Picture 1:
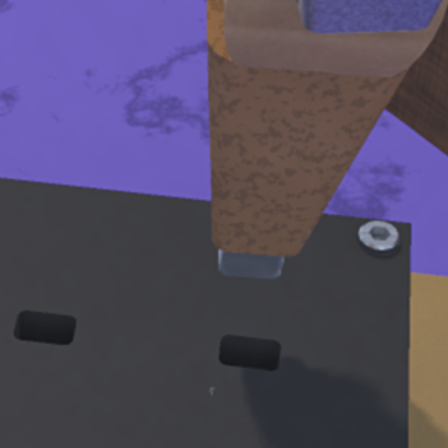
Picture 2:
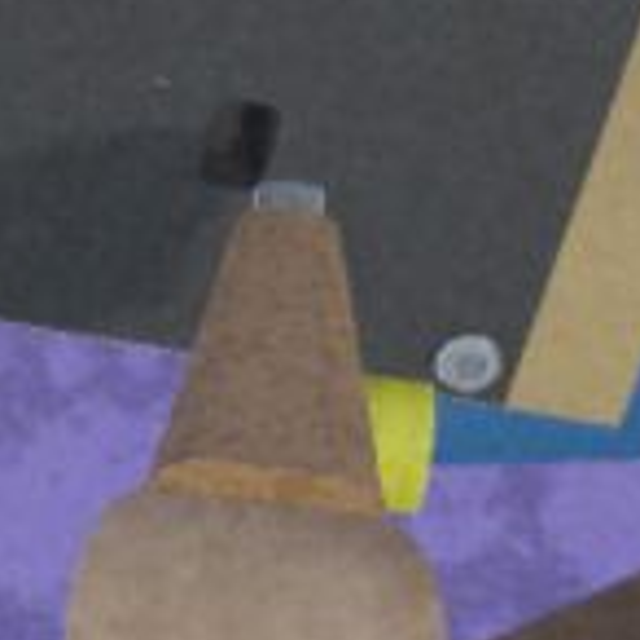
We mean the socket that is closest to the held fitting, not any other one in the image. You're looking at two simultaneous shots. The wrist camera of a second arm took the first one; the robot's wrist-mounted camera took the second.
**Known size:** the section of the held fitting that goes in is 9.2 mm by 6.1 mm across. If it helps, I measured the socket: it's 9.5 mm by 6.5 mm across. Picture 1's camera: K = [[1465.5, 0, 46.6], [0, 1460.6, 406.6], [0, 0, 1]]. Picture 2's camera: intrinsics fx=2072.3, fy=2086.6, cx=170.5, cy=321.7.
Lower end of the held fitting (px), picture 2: [285, 223]

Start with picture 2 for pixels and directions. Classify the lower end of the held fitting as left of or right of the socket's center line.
Right
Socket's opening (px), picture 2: [239, 145]
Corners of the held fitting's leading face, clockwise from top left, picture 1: [219, 245], [277, 249], [278, 279], [219, 275]
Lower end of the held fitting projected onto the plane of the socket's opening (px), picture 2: [280, 132]
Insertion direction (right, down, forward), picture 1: [0.00, 0.63, 0.78]
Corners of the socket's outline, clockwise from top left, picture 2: [215, 95], [283, 107], [261, 193], [195, 182]
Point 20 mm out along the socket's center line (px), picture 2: [241, 261]
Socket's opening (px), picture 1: [250, 352]

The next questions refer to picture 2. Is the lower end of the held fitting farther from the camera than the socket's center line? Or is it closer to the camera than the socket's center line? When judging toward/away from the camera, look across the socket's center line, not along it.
Closer

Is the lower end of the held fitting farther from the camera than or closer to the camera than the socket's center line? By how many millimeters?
Closer, 1.2 mm
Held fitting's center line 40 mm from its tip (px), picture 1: [299, 60]
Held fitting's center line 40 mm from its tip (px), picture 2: [256, 539]

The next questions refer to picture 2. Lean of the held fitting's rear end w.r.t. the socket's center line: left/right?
Left

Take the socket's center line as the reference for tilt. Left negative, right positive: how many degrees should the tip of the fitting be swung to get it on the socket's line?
-5°
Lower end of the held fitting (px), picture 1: [248, 262]

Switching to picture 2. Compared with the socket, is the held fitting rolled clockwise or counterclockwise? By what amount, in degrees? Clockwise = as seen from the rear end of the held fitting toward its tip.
Counterclockwise, 6°
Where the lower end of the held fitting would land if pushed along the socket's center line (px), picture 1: [238, 334]

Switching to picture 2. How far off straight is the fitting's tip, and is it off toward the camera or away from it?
2°, toward the camera

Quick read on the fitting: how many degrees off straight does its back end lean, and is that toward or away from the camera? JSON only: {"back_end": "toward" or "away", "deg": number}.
{"back_end": "away", "deg": 2}
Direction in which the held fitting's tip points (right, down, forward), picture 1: [-0.05, 0.56, 0.83]

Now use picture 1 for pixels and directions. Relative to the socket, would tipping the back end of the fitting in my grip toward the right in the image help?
No
